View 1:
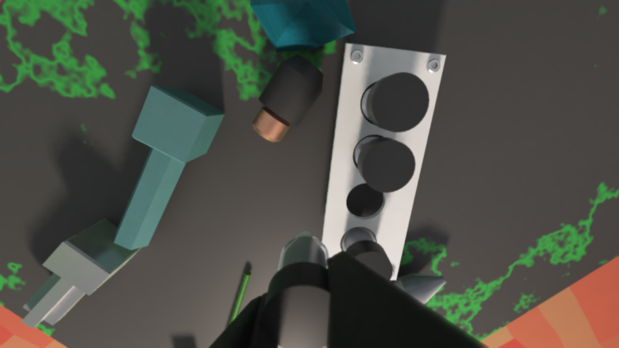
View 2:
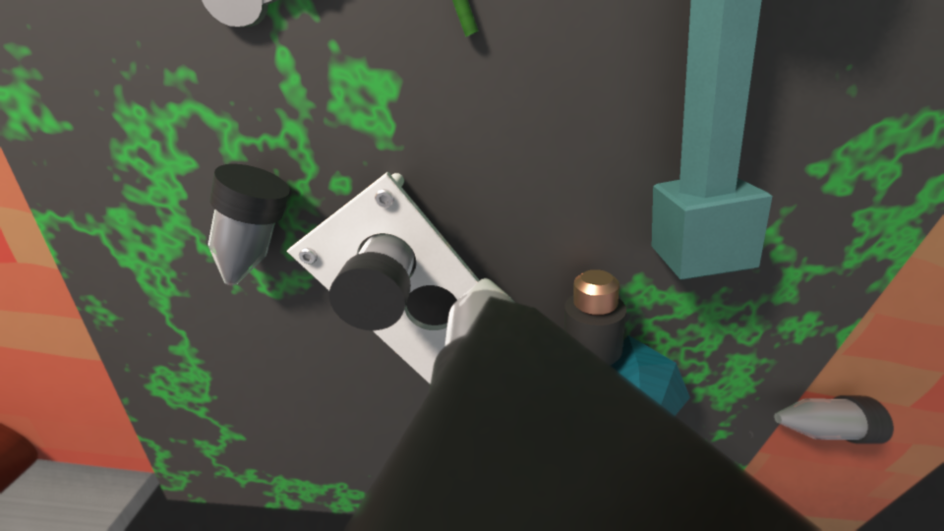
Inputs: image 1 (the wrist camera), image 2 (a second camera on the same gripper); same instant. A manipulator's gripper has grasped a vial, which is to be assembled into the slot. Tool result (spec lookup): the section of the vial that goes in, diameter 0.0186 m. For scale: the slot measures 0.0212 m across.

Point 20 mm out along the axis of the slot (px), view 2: (425, 343)
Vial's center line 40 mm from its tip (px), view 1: (303, 304)
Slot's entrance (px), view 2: (432, 308)
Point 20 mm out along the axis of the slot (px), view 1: (375, 217)
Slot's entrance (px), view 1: (365, 201)
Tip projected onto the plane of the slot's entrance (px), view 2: (485, 247)
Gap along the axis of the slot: 24.8 mm
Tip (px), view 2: (485, 285)
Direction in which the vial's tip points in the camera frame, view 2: [0.00, -0.49, 0.87]
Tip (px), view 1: (305, 235)
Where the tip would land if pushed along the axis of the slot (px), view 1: (306, 212)
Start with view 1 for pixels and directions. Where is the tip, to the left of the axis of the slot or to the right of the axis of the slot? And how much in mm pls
Left, 32.8 mm
